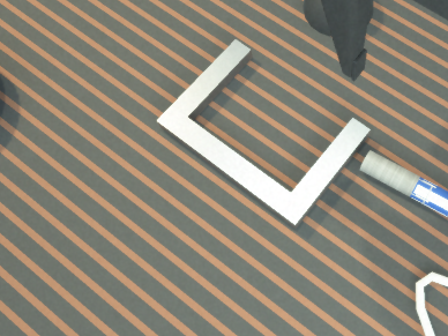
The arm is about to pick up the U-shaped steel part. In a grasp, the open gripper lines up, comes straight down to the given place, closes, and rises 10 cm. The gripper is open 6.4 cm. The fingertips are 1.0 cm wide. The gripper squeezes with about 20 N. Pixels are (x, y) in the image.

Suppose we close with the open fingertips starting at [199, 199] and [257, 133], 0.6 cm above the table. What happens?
It's held firmly, and lifts cleanly.
